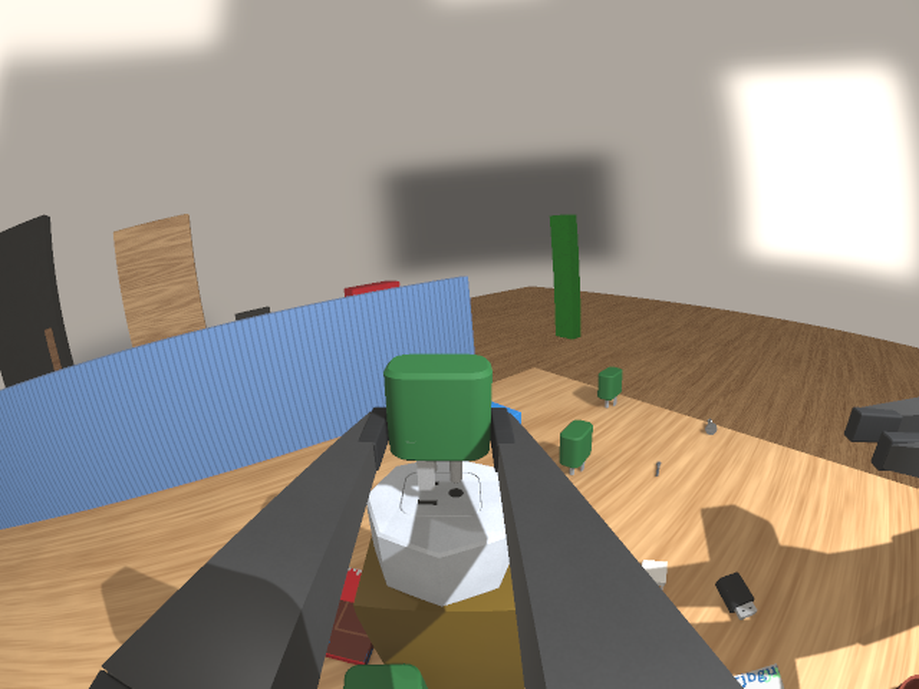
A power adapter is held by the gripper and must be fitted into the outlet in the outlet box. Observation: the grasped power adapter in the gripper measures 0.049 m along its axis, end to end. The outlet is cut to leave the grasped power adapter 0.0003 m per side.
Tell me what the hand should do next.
It's lined up and straight, so push it straight in.
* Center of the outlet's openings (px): (441, 492)
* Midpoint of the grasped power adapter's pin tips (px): (441, 480)
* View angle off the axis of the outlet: 51 deg
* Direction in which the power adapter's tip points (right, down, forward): [0.00, 0.96, 0.28]
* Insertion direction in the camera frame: [0.00, 0.96, 0.28]
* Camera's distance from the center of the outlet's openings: 15.4 cm
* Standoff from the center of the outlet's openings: 6.6 mm
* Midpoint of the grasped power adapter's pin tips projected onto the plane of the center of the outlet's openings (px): (441, 492)
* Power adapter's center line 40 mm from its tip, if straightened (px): (438, 387)
